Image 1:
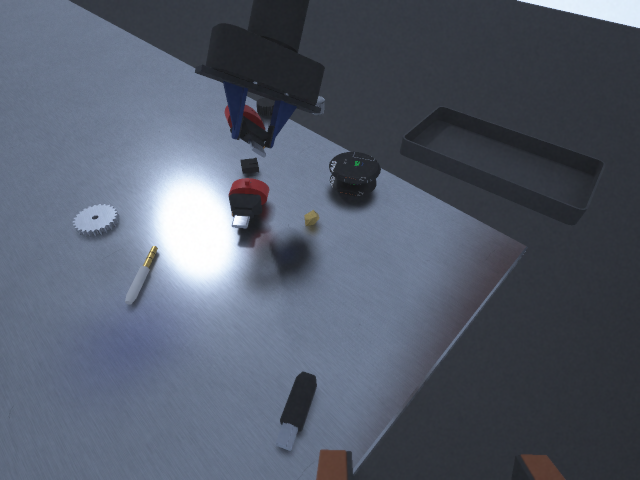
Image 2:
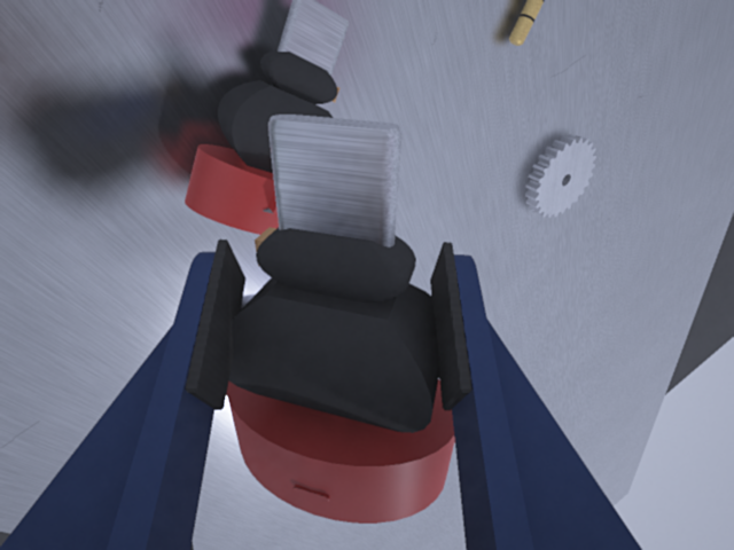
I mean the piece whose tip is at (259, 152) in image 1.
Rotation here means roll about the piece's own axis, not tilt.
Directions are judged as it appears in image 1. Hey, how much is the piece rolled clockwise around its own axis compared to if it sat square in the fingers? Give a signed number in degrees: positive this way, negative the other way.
+17

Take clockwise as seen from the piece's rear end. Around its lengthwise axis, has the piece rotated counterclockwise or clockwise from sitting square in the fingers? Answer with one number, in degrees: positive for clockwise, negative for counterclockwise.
-17

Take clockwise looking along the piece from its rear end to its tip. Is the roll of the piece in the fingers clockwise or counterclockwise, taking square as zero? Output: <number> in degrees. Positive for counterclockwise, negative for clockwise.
+17
